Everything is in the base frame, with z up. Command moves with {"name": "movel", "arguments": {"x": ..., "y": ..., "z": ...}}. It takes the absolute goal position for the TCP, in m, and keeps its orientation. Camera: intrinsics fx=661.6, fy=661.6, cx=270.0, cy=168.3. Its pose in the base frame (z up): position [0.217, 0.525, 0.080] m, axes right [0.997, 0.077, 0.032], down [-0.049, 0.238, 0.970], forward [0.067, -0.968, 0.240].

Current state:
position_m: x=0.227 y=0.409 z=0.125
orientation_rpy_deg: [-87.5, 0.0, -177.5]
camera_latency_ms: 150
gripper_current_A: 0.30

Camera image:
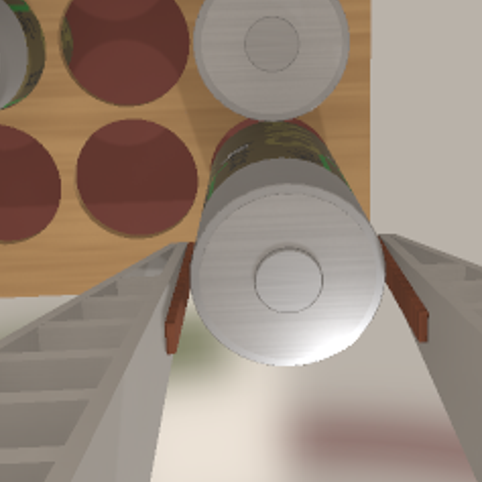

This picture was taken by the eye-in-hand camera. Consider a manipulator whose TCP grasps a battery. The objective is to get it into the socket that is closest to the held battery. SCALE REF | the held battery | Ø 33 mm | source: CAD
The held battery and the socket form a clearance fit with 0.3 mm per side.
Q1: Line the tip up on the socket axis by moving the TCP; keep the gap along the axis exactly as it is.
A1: {"name": "movel", "arguments": {"x": 0.227, "y": 0.409, "z": 0.125}}
